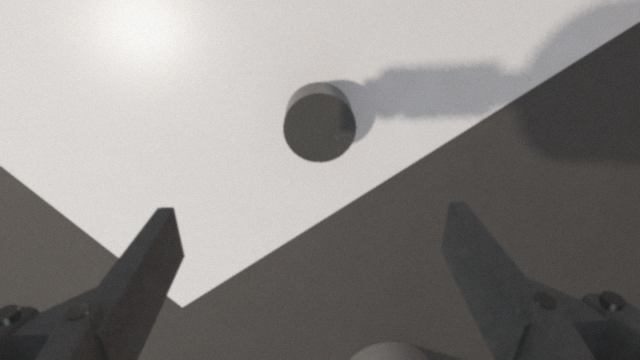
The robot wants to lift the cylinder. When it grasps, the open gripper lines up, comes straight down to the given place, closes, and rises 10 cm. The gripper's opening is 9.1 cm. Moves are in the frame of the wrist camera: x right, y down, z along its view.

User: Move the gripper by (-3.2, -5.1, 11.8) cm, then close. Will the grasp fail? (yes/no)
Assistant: yes

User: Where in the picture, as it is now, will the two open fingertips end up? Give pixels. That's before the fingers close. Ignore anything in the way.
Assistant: (198, 129) and (337, 127)

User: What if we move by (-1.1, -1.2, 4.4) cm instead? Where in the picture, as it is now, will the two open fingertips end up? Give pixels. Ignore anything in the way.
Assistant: (191, 192) and (388, 188)
